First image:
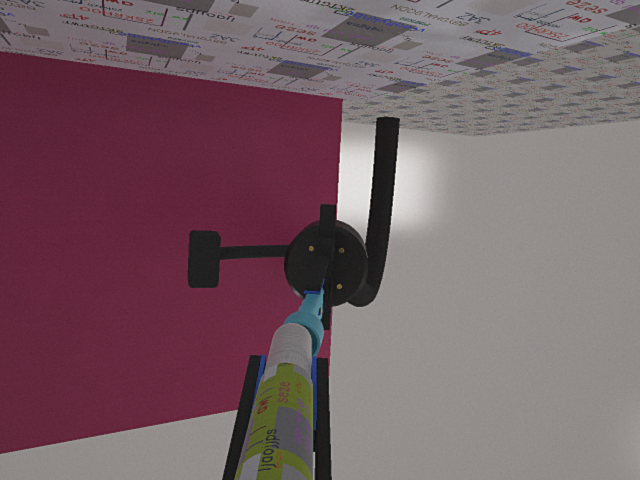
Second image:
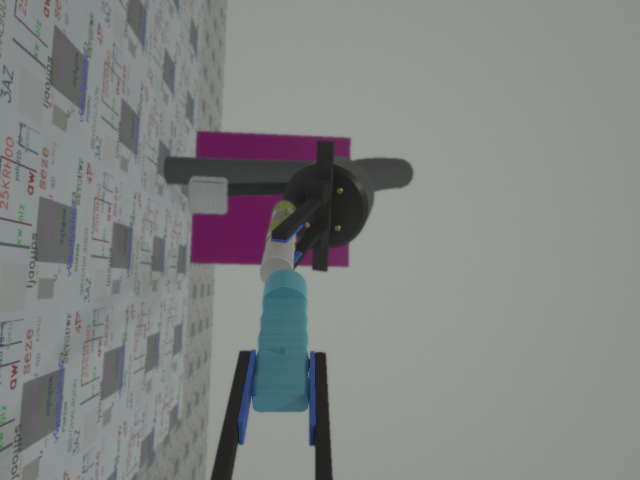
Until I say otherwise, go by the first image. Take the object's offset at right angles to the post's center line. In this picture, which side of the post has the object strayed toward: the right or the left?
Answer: It has strayed toward the right.
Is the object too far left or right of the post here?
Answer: right
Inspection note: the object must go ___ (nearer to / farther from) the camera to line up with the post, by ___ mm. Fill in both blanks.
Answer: Nearer to, 6 mm
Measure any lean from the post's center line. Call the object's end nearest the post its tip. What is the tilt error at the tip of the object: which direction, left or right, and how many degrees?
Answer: Left, 7°
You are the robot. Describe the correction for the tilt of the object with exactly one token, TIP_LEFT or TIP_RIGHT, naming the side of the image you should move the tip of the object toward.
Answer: TIP_RIGHT
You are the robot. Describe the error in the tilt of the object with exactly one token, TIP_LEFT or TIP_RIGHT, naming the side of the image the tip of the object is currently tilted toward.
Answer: TIP_LEFT
